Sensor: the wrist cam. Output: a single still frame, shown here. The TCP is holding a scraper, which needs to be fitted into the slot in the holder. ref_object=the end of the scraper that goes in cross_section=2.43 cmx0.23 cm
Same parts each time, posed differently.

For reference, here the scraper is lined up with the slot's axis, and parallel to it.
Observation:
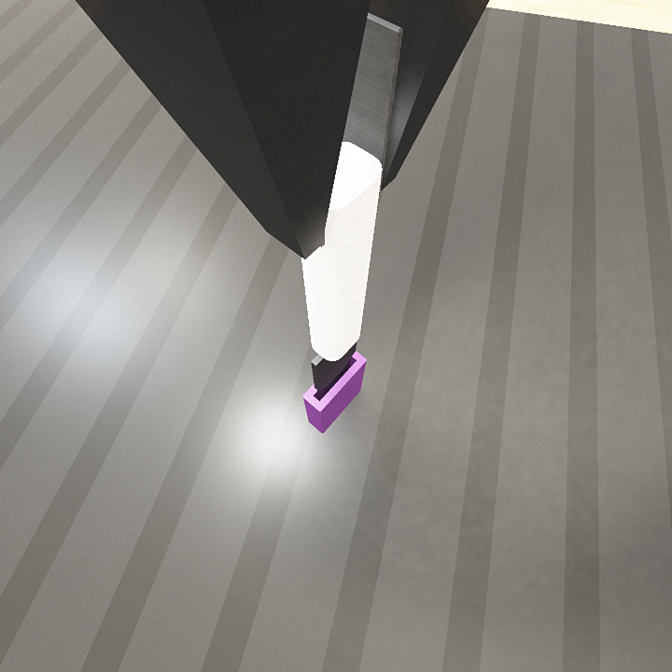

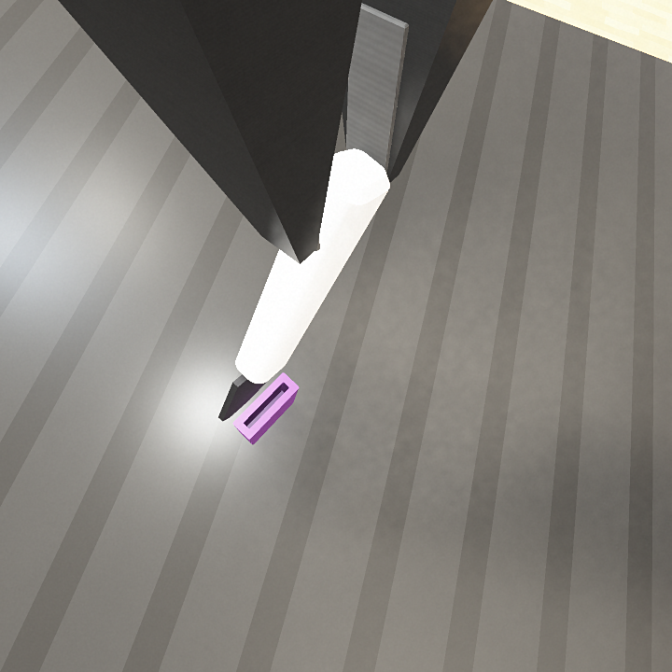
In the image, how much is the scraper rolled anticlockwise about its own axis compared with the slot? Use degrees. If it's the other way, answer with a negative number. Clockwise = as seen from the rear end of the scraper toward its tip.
0
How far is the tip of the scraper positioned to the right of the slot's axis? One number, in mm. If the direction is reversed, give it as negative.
-11
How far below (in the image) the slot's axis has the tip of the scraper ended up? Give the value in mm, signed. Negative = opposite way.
4
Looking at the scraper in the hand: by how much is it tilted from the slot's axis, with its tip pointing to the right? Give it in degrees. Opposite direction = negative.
-14
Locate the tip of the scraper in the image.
(238, 407)
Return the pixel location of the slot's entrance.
(266, 404)
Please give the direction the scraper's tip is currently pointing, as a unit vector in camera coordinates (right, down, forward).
[-0.38, 0.54, 0.75]

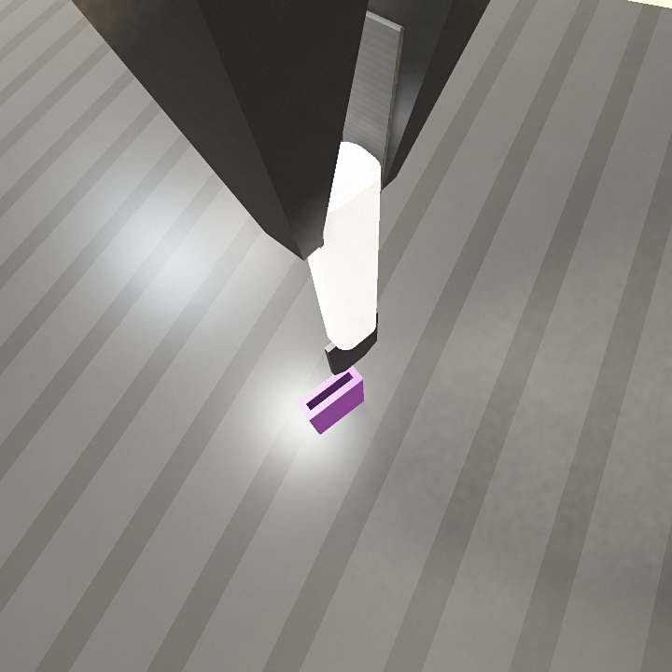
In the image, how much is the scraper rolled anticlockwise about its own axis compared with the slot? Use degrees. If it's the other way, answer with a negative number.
3
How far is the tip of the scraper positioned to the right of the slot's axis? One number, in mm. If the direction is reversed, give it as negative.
14
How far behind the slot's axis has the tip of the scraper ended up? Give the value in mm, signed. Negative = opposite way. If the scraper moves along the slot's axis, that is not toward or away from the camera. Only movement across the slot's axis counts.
6
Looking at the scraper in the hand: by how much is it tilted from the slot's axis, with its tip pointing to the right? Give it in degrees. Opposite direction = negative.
0
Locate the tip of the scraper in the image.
(354, 361)
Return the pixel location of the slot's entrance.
(329, 390)
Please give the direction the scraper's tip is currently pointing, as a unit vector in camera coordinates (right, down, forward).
[0.08, 0.38, 0.92]

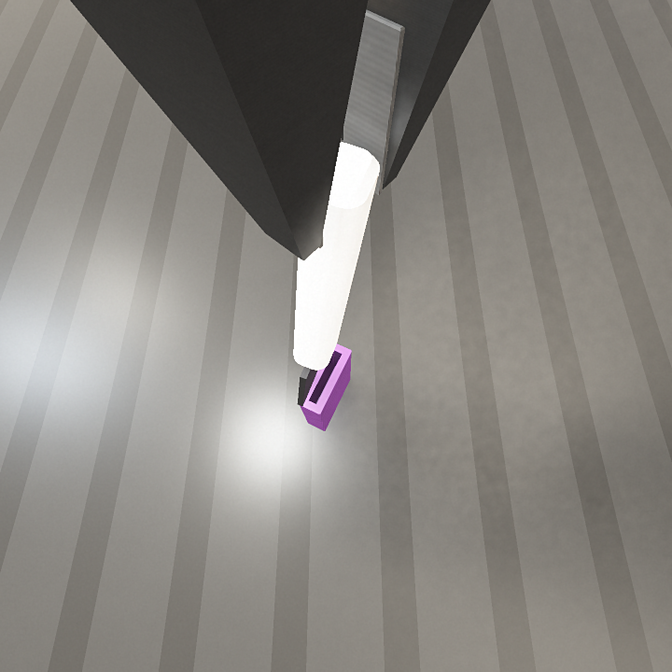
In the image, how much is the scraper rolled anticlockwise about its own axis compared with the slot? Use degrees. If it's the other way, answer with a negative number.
6
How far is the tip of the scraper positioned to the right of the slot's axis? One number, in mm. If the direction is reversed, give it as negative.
-8
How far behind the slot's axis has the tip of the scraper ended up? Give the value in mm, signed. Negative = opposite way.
-3
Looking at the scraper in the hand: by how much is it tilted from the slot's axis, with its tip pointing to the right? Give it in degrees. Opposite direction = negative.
-9
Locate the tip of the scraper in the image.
(309, 386)
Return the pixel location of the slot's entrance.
(325, 376)
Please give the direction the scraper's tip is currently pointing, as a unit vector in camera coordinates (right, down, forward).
[-0.11, 0.48, 0.87]

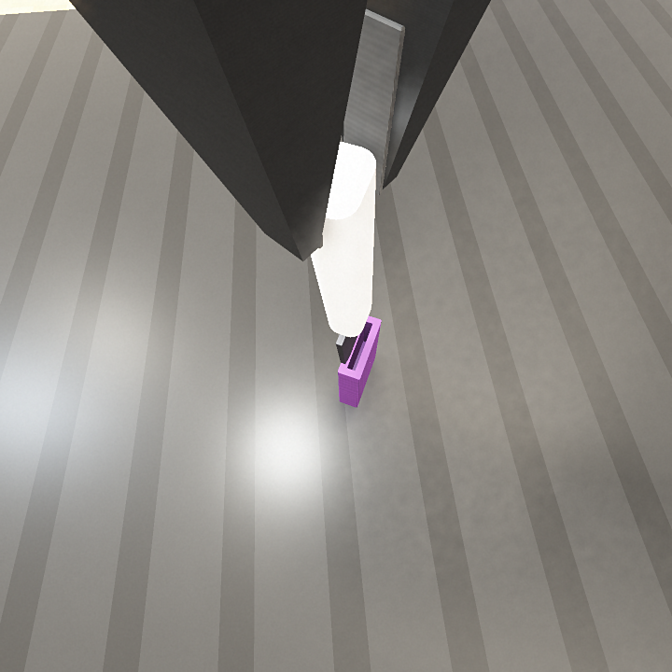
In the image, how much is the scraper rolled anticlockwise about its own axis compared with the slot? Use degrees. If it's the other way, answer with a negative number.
-2
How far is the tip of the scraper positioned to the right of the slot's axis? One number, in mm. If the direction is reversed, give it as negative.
-3
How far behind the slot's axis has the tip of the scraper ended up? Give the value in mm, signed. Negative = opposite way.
-1
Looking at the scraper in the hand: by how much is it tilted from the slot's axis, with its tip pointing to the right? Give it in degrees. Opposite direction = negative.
2
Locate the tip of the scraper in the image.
(353, 343)
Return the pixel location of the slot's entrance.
(360, 345)
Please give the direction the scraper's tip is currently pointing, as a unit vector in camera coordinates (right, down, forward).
[0.08, 0.31, 0.95]

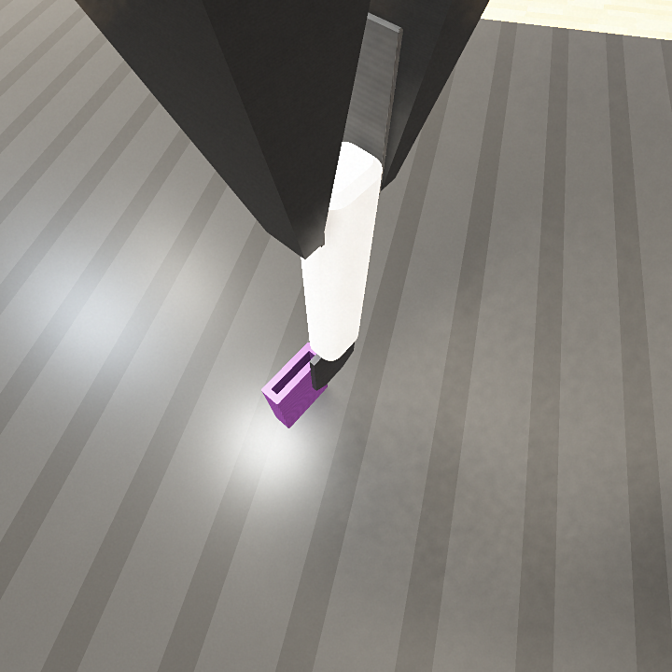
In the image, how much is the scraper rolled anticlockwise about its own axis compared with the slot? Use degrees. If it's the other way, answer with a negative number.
0
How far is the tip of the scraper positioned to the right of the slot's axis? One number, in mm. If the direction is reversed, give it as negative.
18
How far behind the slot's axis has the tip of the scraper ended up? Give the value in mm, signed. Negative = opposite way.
-8
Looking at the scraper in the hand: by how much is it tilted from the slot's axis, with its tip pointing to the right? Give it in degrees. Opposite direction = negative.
-2
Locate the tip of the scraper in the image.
(333, 375)
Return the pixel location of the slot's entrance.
(293, 372)
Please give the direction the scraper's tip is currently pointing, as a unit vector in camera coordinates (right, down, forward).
[-0.01, 0.44, 0.90]

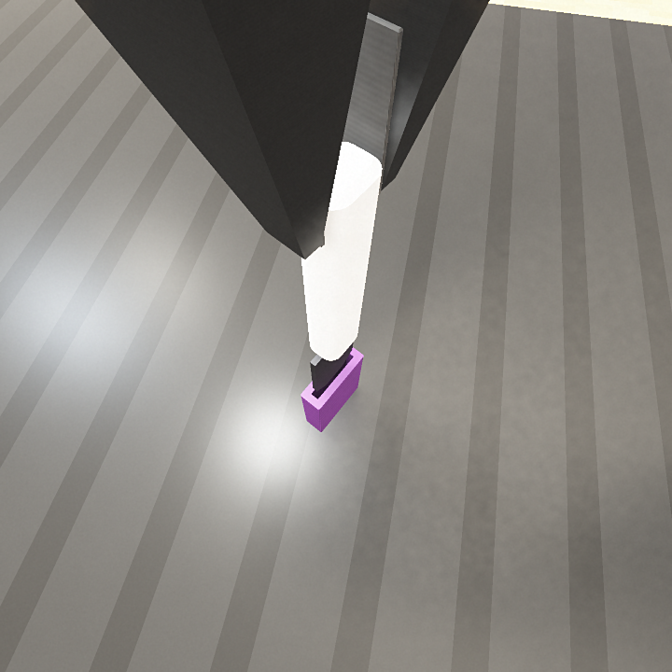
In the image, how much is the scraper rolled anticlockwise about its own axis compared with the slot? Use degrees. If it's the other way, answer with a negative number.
0
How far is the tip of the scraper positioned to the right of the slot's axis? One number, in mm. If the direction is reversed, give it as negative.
0
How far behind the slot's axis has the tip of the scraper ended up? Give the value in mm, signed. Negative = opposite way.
0
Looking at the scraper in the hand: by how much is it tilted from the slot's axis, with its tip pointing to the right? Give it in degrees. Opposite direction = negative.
0
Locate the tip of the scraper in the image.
(332, 374)
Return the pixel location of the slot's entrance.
(332, 374)
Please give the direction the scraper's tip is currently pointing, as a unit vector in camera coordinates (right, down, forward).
[-0.01, 0.44, 0.90]

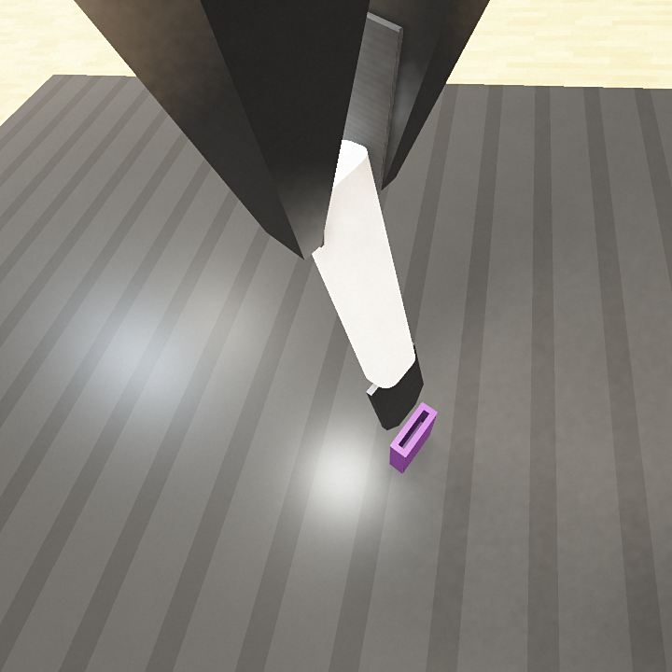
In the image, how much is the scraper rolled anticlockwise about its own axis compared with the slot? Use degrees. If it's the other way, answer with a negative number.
-2
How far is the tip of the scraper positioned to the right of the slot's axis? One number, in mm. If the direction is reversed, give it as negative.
-5
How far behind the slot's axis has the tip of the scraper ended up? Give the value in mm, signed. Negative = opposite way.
-16
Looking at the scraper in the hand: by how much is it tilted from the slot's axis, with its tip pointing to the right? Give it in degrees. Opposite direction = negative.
12
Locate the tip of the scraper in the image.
(406, 414)
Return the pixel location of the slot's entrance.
(414, 428)
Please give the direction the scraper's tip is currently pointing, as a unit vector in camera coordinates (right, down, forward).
[0.28, 0.58, 0.76]
